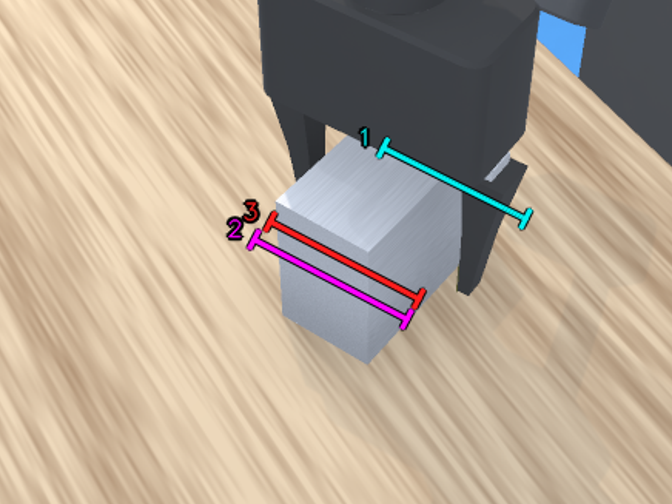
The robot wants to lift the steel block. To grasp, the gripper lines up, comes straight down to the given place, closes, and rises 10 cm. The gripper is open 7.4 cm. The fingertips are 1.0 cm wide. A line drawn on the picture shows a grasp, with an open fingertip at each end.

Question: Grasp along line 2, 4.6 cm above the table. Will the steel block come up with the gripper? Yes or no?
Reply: No
